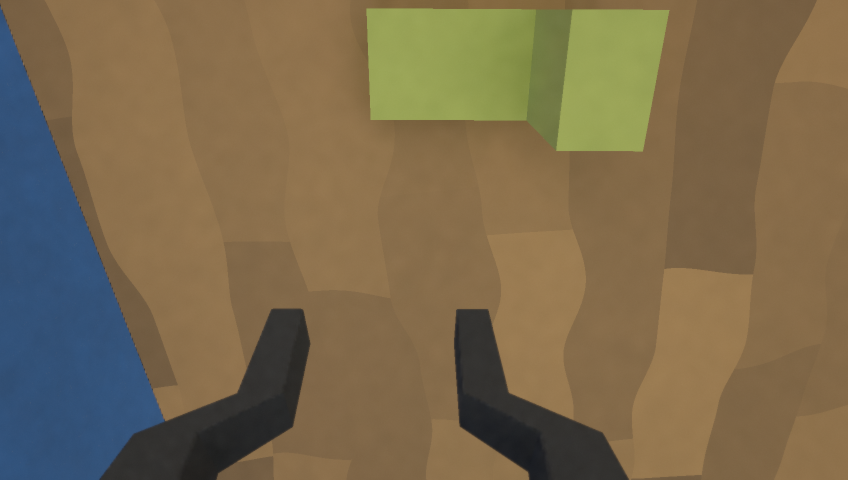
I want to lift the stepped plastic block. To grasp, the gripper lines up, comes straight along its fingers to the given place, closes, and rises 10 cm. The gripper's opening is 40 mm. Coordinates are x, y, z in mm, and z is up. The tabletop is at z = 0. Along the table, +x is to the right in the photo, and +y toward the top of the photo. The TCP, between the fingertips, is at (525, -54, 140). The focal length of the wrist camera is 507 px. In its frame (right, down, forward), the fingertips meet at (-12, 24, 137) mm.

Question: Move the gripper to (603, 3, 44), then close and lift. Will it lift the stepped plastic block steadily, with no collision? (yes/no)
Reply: yes

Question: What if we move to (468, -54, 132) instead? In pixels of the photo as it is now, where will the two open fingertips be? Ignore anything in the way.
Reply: (110, 311) and (251, 311)
